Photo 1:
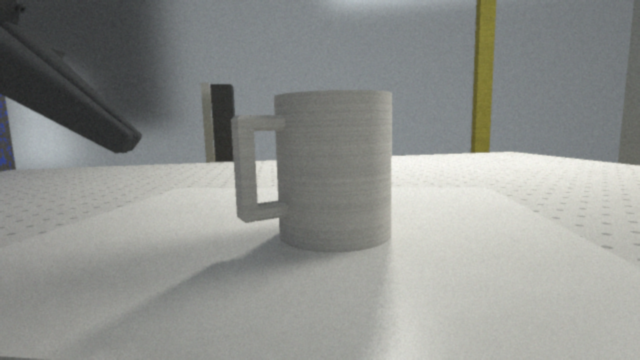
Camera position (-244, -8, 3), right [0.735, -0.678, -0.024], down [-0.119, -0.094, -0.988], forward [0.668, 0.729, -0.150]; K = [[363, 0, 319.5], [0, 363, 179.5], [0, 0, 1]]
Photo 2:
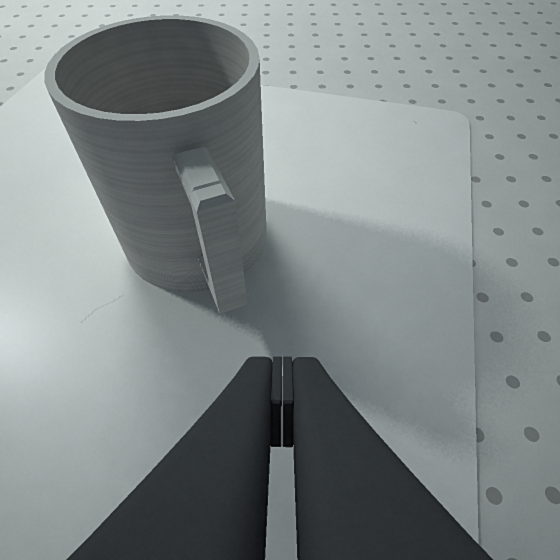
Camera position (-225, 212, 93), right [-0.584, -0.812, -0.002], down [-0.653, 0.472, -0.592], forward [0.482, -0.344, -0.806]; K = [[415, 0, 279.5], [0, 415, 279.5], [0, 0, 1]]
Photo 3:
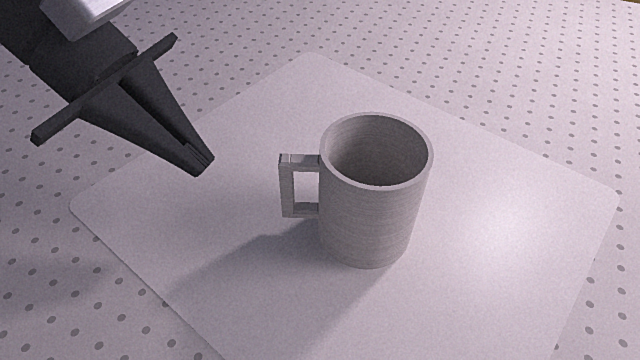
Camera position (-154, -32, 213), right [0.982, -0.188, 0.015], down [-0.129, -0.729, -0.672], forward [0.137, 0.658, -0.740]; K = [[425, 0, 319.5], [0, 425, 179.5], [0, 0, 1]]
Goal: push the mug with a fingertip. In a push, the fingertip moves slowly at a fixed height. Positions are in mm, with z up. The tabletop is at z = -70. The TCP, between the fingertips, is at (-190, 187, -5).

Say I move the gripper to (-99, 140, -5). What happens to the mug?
It slides, and turns counterclockwise by about 25° (seen from above).
